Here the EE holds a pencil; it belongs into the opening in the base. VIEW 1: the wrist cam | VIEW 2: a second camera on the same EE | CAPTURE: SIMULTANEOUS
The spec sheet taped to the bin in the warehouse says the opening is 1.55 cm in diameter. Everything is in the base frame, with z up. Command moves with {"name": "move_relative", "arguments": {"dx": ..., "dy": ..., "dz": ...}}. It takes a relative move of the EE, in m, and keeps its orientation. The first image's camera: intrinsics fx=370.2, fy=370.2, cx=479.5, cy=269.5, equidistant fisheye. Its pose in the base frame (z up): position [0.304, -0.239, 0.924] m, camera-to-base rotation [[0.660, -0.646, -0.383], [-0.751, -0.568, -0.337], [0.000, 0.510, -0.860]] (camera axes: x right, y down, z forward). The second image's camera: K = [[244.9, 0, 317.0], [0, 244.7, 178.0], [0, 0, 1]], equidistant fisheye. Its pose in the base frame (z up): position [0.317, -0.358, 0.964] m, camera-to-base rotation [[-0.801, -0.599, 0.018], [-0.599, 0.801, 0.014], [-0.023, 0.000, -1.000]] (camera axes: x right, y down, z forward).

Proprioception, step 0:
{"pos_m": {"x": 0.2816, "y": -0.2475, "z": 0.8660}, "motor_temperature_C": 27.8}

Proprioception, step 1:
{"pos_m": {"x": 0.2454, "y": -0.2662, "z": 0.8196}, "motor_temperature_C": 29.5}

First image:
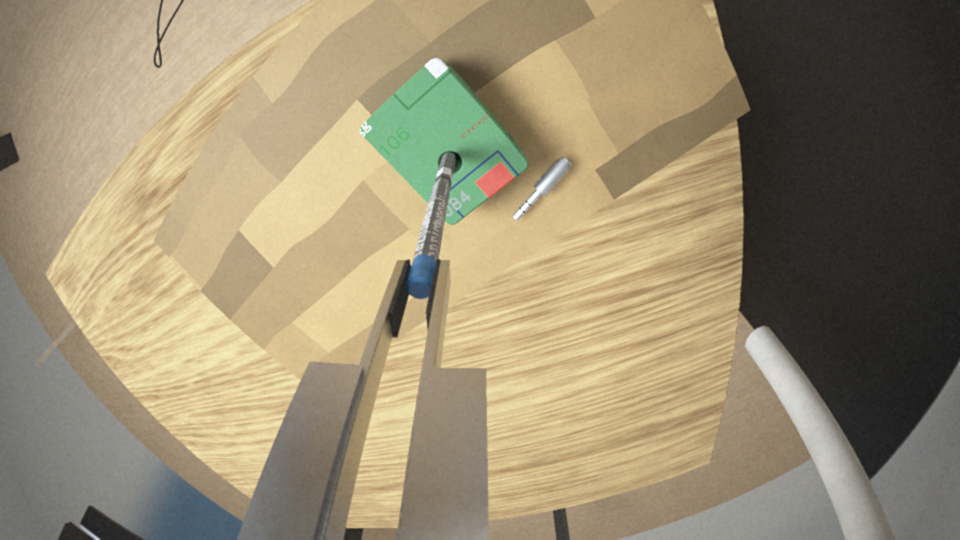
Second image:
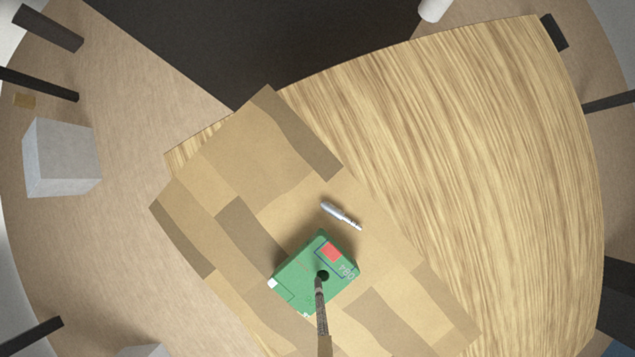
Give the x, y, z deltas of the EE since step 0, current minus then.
{"x": -0.0362, "y": -0.0187, "z": -0.0464}
